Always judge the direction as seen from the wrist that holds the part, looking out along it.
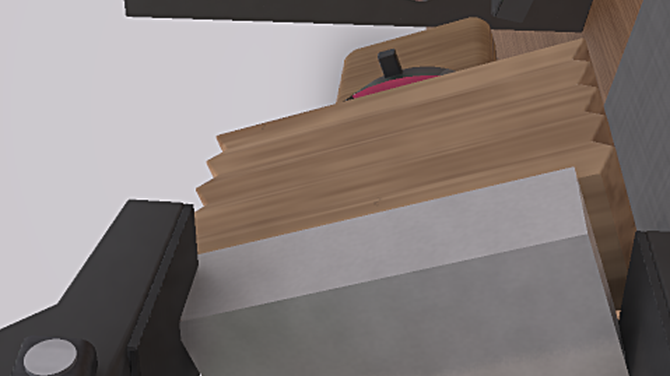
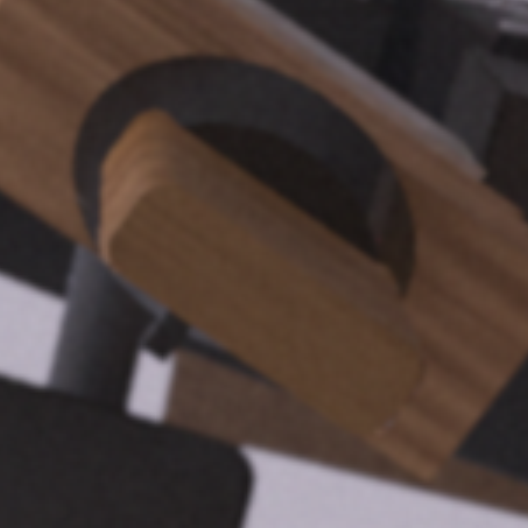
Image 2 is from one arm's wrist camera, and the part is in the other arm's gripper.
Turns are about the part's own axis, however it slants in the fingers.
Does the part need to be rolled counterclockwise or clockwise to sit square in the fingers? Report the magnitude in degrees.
clockwise, 20 degrees
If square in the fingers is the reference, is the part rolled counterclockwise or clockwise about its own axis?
counterclockwise
